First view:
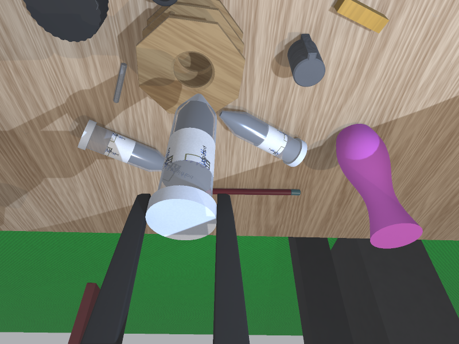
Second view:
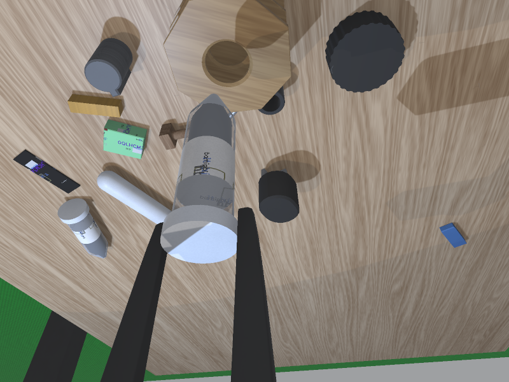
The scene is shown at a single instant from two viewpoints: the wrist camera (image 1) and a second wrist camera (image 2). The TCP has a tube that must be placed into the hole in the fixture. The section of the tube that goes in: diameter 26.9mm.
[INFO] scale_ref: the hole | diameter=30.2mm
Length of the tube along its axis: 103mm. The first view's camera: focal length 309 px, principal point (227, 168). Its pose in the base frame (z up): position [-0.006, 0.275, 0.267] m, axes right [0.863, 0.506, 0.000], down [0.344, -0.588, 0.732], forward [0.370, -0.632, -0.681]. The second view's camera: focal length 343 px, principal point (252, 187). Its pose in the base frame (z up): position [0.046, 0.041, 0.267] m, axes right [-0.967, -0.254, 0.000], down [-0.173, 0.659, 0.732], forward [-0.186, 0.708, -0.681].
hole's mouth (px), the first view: (192, 72)
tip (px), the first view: (198, 97)
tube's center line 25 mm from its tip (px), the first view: (195, 119)
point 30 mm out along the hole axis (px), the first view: (189, 94)
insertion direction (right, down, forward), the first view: [0.00, -0.73, 0.68]
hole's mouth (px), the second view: (227, 64)
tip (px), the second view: (214, 98)
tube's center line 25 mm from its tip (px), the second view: (211, 124)
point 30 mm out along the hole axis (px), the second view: (224, 88)
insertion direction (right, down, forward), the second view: [0.00, -0.73, 0.68]
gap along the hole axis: 36.2 mm
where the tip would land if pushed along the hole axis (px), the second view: (218, 68)
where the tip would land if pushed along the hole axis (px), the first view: (201, 70)
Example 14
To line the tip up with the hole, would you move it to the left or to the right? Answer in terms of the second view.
right
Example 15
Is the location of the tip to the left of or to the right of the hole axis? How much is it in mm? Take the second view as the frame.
5.9 mm left
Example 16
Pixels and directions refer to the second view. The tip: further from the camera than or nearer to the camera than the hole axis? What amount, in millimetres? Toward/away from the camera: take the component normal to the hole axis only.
4.2 mm further
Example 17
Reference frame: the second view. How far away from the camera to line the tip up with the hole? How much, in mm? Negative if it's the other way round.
-4.2
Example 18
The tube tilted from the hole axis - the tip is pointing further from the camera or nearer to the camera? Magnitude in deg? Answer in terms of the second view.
1.3° nearer
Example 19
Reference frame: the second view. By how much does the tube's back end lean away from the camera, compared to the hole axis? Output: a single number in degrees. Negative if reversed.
1.3
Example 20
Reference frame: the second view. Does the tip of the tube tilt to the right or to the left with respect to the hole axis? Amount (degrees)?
1.4° left
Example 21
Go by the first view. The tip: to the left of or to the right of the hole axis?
right
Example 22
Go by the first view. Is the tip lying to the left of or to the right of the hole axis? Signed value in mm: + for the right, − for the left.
6.7
